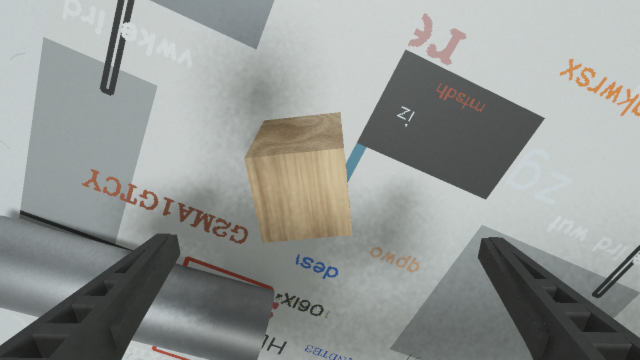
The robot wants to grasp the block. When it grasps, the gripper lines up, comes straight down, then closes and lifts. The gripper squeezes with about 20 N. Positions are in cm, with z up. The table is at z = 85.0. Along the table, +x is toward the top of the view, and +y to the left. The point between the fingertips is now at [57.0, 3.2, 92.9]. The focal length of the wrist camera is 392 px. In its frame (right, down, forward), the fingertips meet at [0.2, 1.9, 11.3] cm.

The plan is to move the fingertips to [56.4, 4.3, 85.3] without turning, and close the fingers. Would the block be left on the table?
No.
